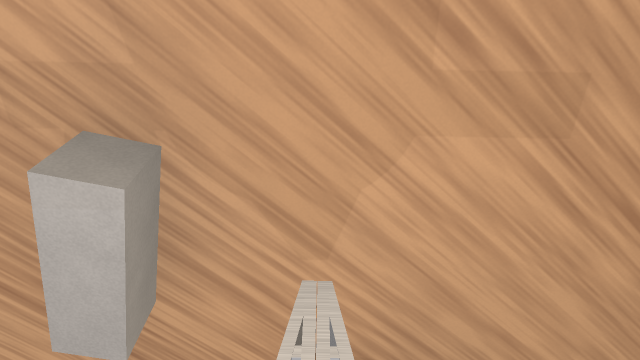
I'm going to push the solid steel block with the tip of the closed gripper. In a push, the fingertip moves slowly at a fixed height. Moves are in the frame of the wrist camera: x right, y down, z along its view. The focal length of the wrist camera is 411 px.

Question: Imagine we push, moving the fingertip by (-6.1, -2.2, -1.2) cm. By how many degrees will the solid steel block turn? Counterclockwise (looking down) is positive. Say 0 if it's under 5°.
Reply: 33
